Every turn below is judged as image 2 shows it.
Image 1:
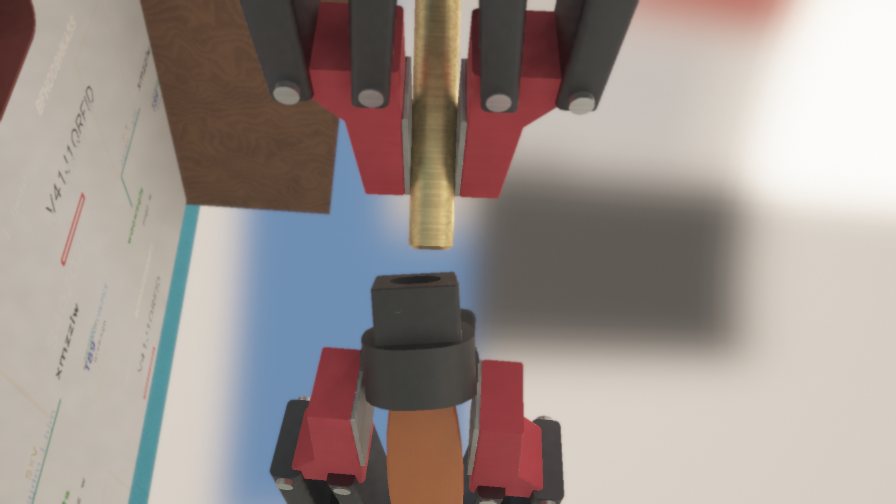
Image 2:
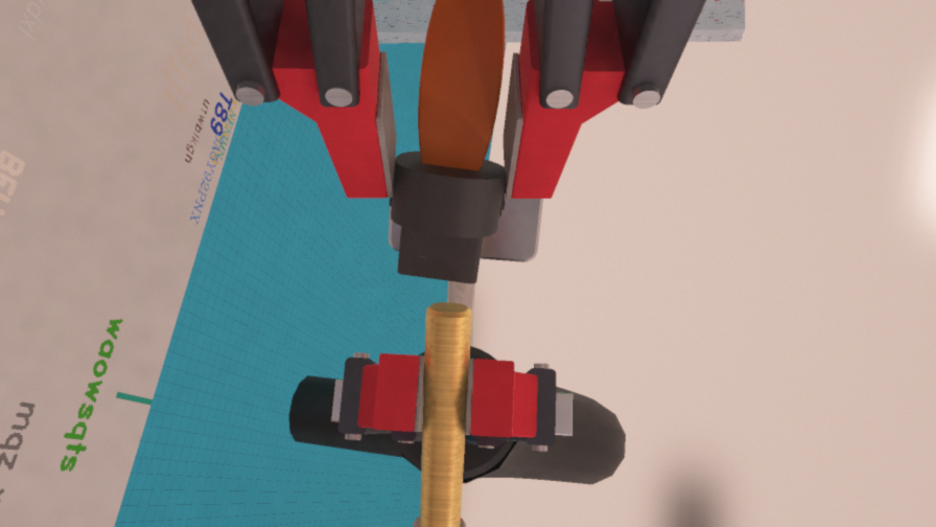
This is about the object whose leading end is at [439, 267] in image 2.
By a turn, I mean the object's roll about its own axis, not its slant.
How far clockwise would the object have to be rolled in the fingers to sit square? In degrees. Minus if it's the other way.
-4

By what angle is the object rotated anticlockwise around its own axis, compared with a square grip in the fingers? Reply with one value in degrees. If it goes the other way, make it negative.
-4
